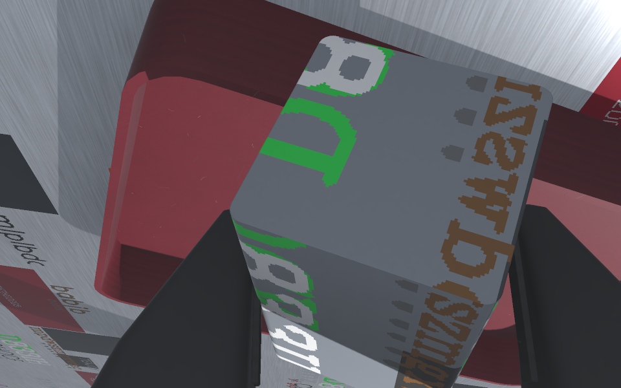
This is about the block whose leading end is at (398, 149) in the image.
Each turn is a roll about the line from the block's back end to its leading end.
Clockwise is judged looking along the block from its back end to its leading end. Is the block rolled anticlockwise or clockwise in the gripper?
Anticlockwise
